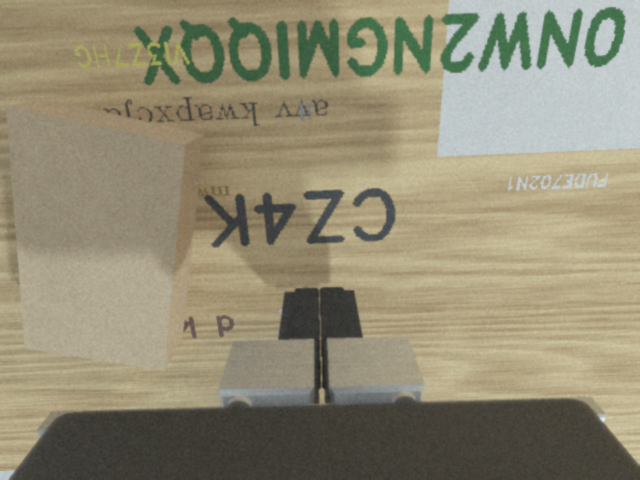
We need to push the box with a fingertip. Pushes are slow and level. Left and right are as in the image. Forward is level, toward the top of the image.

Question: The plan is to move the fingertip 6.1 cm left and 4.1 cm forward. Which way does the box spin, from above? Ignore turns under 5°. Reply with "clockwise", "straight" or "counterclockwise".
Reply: counterclockwise

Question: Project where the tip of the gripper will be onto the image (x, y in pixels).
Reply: [124, 202]

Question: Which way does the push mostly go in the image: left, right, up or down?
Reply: left

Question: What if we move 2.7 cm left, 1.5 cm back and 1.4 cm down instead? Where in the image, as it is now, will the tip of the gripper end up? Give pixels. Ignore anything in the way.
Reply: [251, 324]

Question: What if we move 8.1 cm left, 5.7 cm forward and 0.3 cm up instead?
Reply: [41, 149]
